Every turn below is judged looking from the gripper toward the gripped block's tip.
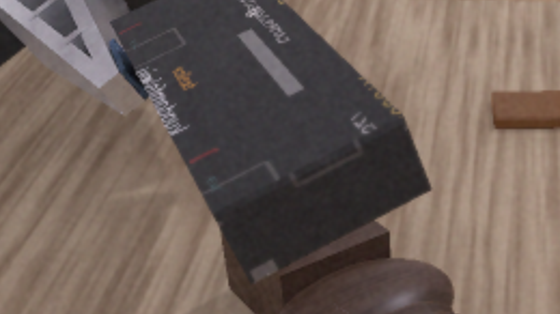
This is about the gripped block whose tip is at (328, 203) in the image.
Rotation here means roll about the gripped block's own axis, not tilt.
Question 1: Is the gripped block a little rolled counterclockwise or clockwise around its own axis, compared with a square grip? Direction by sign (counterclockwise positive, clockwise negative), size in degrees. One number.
13
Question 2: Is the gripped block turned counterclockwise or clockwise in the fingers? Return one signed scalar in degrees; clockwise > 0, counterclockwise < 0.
-13
